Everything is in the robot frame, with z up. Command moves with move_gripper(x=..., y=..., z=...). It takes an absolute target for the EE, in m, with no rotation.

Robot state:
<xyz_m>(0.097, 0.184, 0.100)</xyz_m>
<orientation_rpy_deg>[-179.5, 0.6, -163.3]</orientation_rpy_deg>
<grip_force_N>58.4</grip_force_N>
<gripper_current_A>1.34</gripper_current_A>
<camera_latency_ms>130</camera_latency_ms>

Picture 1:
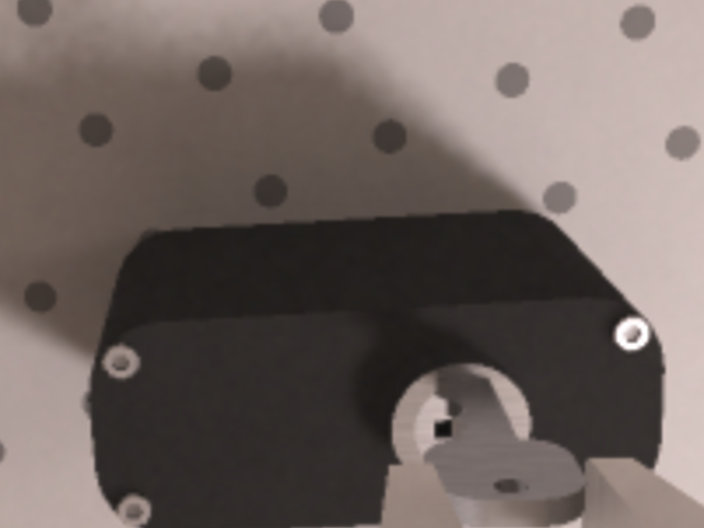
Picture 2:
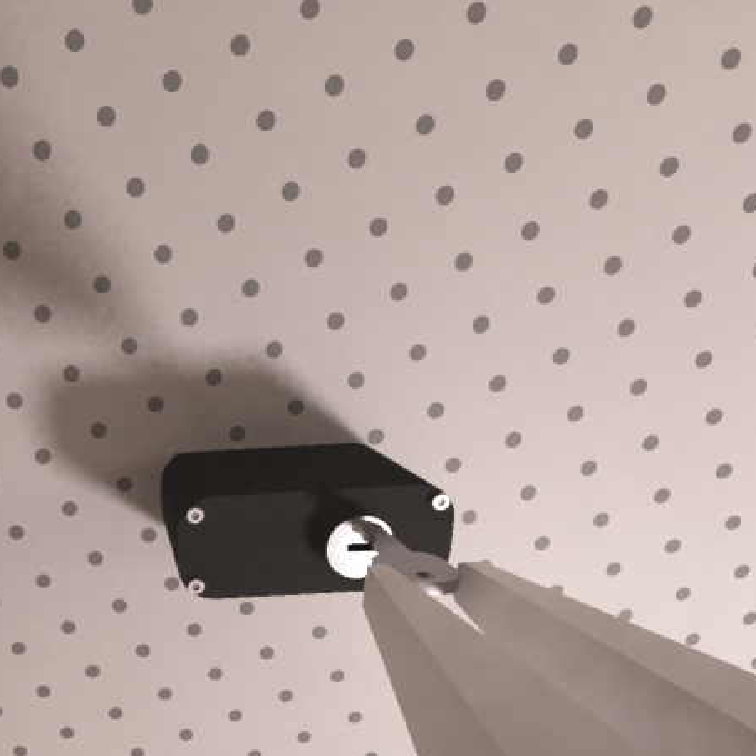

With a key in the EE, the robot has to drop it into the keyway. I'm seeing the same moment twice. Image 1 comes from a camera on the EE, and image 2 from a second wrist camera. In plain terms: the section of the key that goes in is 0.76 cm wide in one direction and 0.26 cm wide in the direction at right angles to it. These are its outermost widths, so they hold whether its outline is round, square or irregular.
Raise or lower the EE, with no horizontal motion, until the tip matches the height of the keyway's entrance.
move_gripper(x=0.097, y=0.184, z=0.100)

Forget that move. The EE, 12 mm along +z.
move_gripper(x=0.097, y=0.184, z=0.112)
